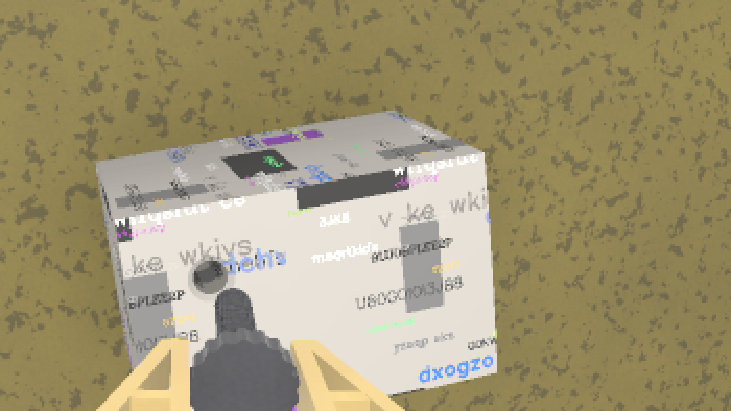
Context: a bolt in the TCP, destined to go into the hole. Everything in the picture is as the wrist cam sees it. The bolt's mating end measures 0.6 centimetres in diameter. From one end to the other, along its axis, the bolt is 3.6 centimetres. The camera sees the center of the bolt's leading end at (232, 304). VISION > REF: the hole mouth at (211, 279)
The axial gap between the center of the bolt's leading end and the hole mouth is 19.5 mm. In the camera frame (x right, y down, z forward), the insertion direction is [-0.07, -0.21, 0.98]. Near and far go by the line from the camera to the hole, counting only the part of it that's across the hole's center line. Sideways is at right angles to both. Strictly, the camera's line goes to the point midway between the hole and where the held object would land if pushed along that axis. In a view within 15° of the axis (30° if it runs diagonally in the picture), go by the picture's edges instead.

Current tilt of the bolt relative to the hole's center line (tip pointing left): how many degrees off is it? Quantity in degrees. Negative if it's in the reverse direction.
-7
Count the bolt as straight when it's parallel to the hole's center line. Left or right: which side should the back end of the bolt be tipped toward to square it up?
Right
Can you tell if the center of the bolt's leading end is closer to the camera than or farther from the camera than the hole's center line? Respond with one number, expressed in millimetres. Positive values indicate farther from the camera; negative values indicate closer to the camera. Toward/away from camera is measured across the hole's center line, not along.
-1.5
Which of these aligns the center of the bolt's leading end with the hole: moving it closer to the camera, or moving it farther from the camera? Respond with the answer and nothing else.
Farther
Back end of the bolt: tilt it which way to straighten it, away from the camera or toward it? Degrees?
Away from the camera, 5°
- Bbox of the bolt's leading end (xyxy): [214, 287, 250, 322]
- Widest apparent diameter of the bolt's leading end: 36 px
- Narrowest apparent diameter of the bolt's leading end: 34 px
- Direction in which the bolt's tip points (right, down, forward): [0.08, -0.20, 0.98]
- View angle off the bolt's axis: 18°
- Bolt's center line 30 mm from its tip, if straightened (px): (274, 376)
